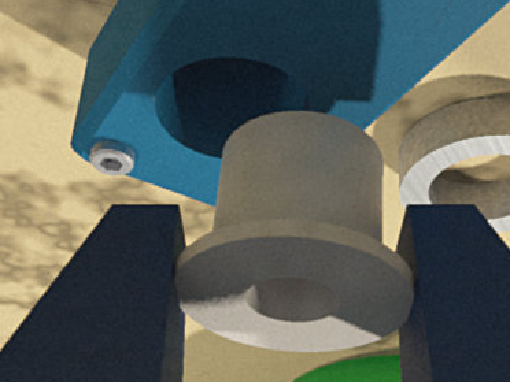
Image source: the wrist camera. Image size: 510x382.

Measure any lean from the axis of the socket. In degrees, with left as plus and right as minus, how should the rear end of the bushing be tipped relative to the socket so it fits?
-2°
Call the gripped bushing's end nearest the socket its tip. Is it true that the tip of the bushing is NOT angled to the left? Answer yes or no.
yes
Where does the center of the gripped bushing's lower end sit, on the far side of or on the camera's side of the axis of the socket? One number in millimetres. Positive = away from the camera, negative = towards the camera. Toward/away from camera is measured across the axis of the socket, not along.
-0.4
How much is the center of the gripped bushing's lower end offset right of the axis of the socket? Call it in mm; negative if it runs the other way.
+9.0
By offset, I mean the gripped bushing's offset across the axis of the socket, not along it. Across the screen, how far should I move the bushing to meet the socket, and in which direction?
9.0 mm to the left
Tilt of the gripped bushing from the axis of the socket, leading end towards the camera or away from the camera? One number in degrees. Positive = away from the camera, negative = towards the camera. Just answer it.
+1
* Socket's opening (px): (233, 112)
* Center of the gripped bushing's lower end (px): (302, 164)
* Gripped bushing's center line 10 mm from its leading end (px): (297, 232)
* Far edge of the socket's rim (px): (234, 160)
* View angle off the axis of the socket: 50°
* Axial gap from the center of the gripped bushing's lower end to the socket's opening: 8.0 mm
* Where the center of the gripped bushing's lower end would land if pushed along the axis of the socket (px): (303, 114)
